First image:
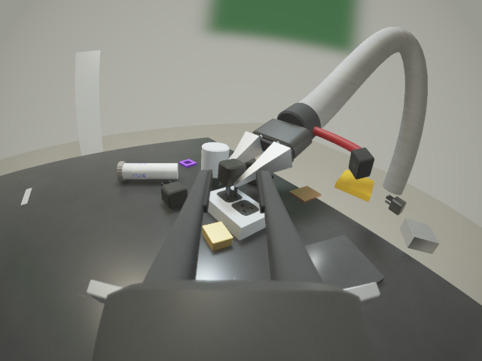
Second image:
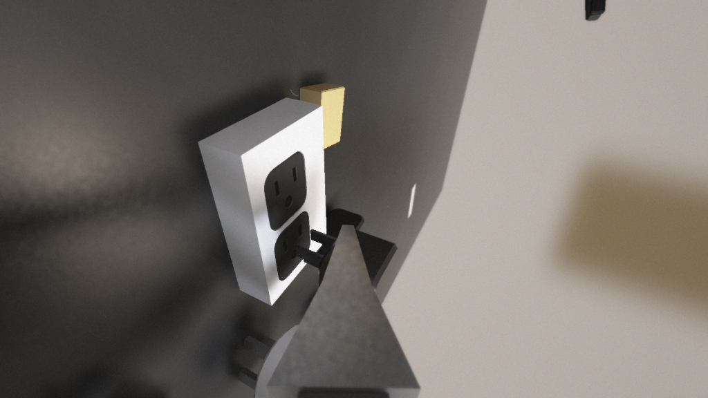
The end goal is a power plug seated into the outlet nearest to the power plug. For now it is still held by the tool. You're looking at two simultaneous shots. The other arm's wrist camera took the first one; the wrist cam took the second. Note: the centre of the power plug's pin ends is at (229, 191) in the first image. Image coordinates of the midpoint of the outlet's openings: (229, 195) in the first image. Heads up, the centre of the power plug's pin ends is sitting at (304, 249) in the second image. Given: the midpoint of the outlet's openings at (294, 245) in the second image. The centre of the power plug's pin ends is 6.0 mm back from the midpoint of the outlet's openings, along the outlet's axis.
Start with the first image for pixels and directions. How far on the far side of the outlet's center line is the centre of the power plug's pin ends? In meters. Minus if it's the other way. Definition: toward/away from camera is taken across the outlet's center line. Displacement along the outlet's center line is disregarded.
0.000
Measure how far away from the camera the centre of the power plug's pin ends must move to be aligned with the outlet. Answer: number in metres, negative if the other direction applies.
0.000
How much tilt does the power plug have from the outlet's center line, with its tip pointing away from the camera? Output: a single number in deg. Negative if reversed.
0
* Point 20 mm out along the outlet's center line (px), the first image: (230, 182)
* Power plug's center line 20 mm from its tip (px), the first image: (230, 179)
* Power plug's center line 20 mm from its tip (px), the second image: (339, 263)
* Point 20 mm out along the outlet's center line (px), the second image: (328, 259)
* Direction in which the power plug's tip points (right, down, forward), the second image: [-0.89, -0.29, 0.35]
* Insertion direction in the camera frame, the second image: [-0.89, -0.29, 0.34]
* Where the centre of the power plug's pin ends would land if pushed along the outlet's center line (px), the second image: (294, 245)
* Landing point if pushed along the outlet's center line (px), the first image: (229, 195)
